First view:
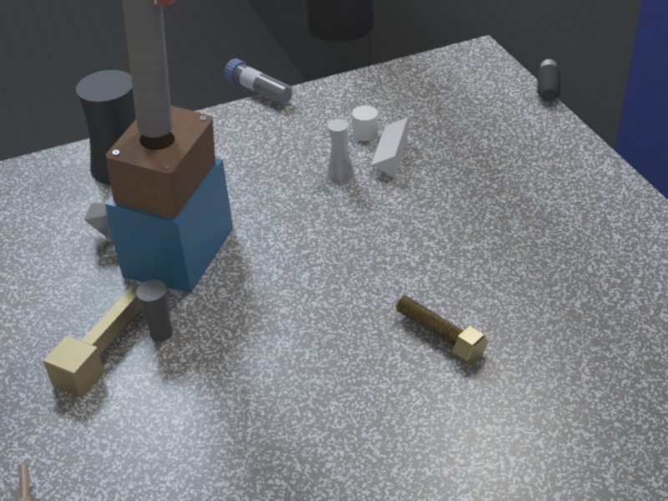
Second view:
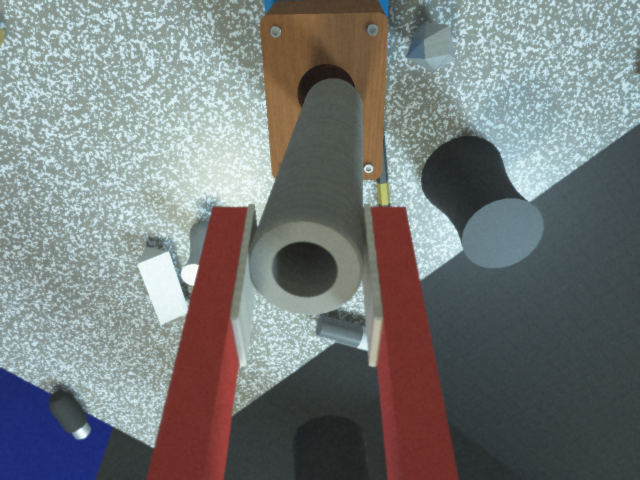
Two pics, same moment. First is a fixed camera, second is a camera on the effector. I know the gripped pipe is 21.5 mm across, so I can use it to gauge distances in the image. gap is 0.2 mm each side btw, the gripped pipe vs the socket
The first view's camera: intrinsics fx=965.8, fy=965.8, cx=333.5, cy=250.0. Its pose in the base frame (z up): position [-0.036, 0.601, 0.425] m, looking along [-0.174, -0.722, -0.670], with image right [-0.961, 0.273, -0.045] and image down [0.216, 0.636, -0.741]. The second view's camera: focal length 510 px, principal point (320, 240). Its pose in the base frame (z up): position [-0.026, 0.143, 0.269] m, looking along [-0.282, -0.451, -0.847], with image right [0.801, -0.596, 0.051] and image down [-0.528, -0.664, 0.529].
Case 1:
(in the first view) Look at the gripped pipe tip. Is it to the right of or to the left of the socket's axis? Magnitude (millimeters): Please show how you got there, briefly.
Tip at (154, 126), socket at (157, 139)
Gap along the axis ≈ 7.1 mm
Pushed straight in, it lands at (155, 135)
Its miss has a component of 0.9 px to the left
Scale that way ≈ 1.62 px/mm
Offset = 0.9 / 1.62 = 0.6 mm
=> Left, 0.6 mm
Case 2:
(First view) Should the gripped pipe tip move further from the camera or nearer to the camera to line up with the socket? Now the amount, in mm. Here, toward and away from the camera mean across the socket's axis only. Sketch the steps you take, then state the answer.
The first view: tip at (154, 126), socket at (157, 139)
The second view: tip at (333, 108), socket at (326, 94)
Let g be the gap along the axis, d the offset away from the first view's camera, and s the offset to the right in the first view
s ≈ -0.5 mm
In the first view it looks 8.1 mm out along the axis: 0.8 g + 0.6 d = 8.1
In the second view it looks 2.9 mm across the axis (right is positive): 0.59 d - 0.8 s = 2.9
Solving: g = 6.9 mm, d = 4.2 mm
=> Nearer, 4.2 mm
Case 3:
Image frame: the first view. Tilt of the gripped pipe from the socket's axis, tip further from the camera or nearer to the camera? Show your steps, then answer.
If it were straight, the gripped pipe would be seen about 54° from end-on
It's seen about 51° from end-on
Its back end leans 54 - 51 = 3° nearer to the camera, so its tip points further from the camera
=> Further
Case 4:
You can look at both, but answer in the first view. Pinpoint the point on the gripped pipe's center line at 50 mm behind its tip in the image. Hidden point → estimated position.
(148, 59)
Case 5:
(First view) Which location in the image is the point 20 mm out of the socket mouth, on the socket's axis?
(154, 112)
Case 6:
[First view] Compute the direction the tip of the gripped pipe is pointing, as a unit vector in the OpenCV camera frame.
[-0.06, 0.69, 0.72]
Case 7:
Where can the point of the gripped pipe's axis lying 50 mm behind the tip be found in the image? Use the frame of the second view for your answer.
(324, 157)
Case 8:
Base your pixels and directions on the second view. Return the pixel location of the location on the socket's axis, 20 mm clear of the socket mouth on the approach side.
(325, 110)
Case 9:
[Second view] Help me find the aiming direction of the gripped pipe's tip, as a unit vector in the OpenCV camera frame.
[0.07, -0.50, 0.86]
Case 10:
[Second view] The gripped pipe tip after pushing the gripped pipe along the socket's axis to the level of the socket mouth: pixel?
(333, 102)
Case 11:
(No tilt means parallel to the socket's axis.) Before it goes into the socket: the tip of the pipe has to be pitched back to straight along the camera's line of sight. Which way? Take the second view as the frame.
Toward the lens
